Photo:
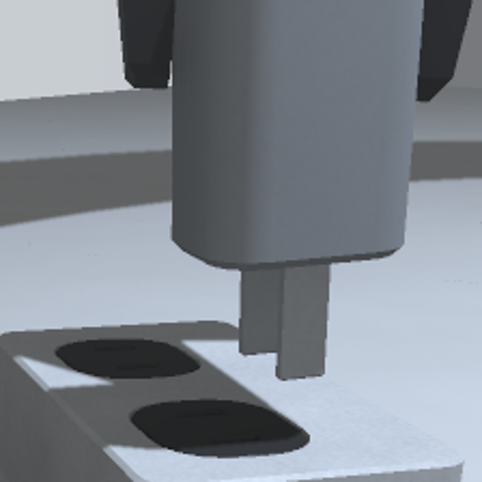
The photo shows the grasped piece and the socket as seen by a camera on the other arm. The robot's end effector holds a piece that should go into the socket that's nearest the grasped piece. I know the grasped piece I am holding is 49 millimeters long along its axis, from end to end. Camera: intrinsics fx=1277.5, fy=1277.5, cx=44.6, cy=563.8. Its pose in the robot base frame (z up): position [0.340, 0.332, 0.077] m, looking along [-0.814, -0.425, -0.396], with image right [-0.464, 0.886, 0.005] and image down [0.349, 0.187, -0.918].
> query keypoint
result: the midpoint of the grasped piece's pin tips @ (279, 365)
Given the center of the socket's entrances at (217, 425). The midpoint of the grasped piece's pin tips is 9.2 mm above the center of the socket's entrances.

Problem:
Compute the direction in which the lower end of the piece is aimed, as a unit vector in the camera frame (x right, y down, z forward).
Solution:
[0.04, 0.90, 0.42]
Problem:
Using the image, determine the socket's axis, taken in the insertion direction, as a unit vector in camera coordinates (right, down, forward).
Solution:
[0.00, 0.92, 0.40]
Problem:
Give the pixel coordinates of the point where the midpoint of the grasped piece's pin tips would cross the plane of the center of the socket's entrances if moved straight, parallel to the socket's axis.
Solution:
(274, 430)
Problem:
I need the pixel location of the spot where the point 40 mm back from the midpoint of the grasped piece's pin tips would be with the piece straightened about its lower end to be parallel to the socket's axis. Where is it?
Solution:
(304, 49)
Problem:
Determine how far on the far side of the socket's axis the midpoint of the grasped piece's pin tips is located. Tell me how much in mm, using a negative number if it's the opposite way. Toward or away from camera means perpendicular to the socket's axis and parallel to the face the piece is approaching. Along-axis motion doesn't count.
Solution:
-1
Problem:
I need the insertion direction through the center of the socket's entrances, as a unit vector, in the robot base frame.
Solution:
[0.00, 0.00, -1.00]
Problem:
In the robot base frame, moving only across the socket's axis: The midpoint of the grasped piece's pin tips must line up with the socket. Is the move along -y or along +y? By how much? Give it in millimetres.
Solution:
-y, 8 mm
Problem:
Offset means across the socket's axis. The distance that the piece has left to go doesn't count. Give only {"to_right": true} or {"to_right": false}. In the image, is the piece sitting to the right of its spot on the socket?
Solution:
{"to_right": true}
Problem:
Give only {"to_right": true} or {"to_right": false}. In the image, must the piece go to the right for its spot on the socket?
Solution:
{"to_right": false}
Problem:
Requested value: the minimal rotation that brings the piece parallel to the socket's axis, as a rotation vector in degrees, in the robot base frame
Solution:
[-1, -3, 0]
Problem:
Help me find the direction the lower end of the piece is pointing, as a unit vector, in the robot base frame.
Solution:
[-0.05, 0.02, -1.00]
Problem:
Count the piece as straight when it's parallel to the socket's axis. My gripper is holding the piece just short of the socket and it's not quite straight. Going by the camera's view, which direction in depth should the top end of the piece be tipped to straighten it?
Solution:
Away from the camera
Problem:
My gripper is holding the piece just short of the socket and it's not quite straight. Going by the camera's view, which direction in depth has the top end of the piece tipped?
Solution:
Toward the camera
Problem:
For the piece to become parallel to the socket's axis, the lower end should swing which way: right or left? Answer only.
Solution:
Left
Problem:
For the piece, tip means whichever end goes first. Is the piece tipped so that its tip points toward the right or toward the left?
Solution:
Its tip points toward the right.
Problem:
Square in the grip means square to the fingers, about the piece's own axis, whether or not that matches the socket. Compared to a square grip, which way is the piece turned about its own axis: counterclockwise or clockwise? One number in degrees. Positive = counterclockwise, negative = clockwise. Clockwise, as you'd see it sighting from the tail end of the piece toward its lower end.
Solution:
17
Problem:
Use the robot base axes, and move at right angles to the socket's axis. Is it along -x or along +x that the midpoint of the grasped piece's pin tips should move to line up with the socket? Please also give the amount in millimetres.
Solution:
+x, 2 mm
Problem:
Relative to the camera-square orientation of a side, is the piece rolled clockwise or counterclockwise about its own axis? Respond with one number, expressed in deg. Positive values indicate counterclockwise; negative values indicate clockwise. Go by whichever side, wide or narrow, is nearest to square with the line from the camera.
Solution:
25
